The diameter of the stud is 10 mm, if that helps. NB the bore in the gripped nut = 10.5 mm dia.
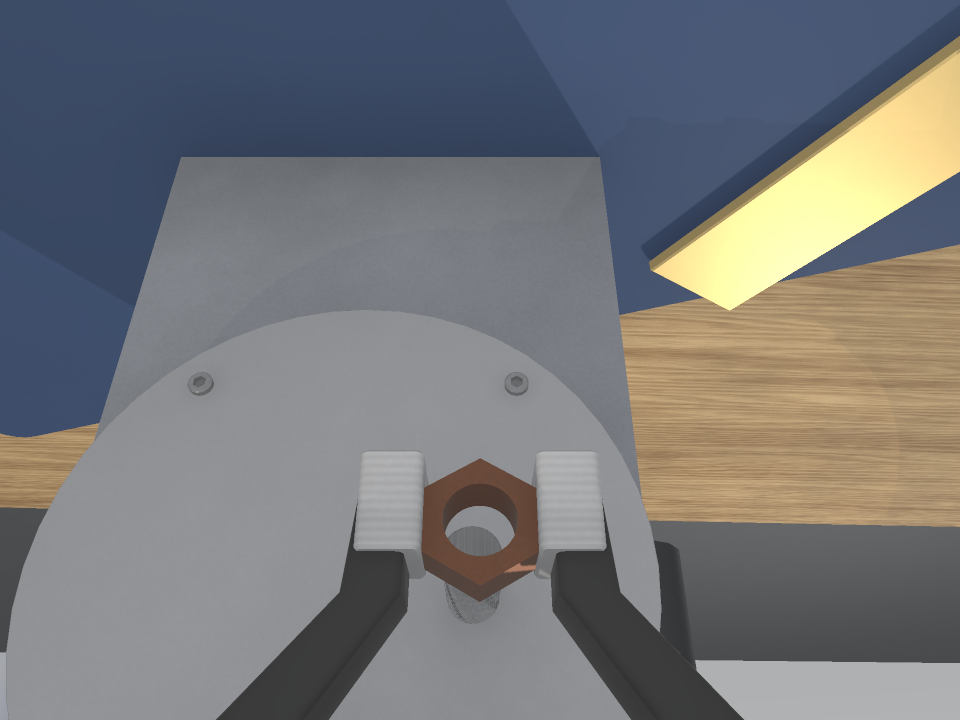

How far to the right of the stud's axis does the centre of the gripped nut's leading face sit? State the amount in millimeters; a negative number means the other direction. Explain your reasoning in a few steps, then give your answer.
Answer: Leading end at (479, 539), stud at (472, 554)
Gap along the axis ≈ 7.3 mm
Pushed straight on, it lands at (479, 554)
Its miss has a component of 7.6 px to the right
Scale that way ≈ 6.37 px/mm
Offset = 7.6 / 6.37 = 1.2 mm
Final answer: +1.2

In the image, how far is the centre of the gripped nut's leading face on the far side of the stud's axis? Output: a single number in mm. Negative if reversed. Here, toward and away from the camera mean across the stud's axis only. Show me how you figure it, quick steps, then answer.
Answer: Leading end at (479, 539), stud at (472, 554)
Gap along the axis ≈ 7.3 mm
Pushed straight on, it lands at (479, 554)
Its miss has a component of 0.2 px nearer to the camera
Scale that way ≈ 6.26 px/mm
Offset = 0.2 / 6.26 = 0.0 mm
Final answer: 0.0

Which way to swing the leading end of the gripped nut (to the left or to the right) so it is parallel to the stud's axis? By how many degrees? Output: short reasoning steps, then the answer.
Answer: Leading end at (479, 539)
10 mm back along its center line: (480, 514)
If it were straight, that would be at (479, 515)
The difference has a component of 0.7 px to the right
At about 7.27 px/mm, that's 0.7 / 7.27 = 0.1 mm
Its tail end leans asin(0.1 / 10) = 1° that way, so its leading end points to the left
Final answer: 1° right

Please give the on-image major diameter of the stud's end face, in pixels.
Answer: 61

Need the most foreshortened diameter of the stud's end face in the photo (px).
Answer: 60

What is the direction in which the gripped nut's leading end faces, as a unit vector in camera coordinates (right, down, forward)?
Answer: [-0.01, 0.54, 0.84]

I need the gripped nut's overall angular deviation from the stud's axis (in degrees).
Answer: 1
